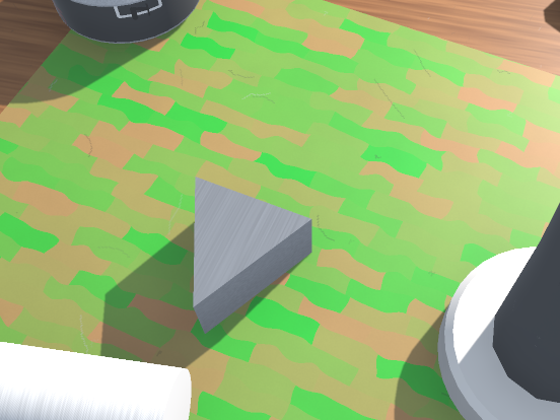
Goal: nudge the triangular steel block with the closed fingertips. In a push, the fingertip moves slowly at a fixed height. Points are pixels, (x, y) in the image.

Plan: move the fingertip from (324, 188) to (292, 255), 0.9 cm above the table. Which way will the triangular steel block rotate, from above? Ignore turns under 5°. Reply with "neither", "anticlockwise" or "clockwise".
clockwise

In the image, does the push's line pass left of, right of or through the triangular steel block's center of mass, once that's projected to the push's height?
Right of it

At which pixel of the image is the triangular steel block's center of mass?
(237, 248)

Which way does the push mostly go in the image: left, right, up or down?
down
